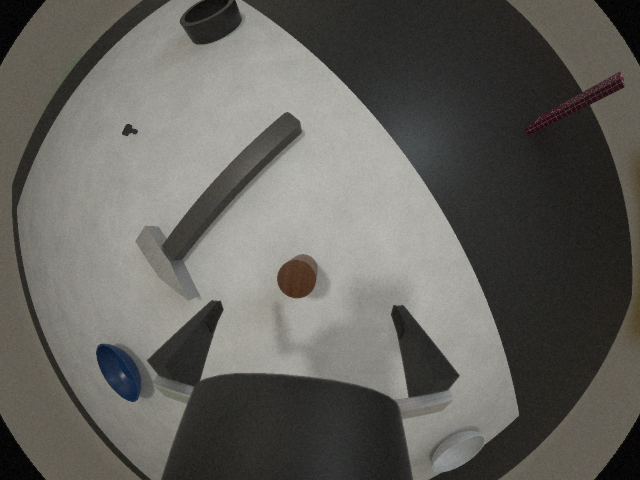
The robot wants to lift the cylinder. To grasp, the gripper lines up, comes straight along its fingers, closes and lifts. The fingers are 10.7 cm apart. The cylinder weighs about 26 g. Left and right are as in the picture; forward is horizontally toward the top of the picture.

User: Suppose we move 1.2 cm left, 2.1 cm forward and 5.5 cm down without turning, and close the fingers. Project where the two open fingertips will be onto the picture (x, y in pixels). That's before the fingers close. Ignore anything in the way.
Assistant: (235, 262) and (360, 265)

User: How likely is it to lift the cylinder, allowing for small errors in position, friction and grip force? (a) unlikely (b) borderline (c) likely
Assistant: c
